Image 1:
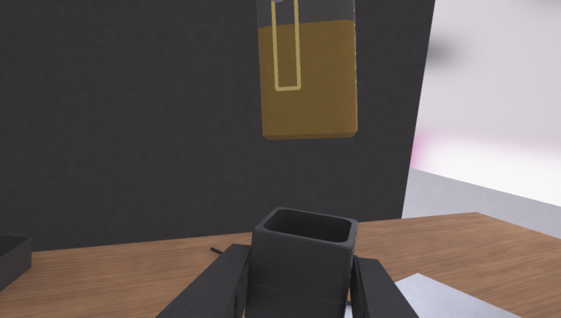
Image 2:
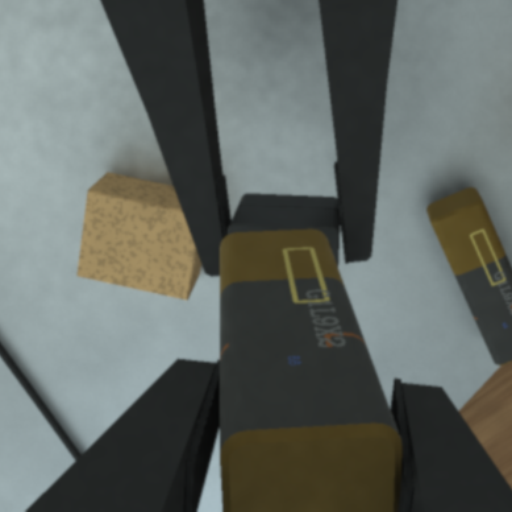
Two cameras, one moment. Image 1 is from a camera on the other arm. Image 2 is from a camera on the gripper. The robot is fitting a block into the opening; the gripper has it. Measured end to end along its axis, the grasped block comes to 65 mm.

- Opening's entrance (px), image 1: (309, 224)
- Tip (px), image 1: (313, 136)
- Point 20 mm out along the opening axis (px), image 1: (318, 149)
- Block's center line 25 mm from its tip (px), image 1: (309, 26)
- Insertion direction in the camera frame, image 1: [-0.11, 0.98, 0.14]
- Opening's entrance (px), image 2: (282, 278)
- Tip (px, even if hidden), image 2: (274, 279)
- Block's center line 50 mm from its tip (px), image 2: (300, 433)
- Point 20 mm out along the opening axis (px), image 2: (274, 317)
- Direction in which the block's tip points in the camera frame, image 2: [-0.06, -0.30, 0.95]
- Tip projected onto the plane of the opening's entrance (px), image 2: (284, 235)
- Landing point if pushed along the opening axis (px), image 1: (301, 235)
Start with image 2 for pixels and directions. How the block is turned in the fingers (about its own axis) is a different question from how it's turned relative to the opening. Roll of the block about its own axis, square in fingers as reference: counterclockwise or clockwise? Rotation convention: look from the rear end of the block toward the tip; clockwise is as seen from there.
Counterclockwise
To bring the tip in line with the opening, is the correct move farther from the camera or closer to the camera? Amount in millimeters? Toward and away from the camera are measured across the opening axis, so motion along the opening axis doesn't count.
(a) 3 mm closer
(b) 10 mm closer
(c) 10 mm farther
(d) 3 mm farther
c
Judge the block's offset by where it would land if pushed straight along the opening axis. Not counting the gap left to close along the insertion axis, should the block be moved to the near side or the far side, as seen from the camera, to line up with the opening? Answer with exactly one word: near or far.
far
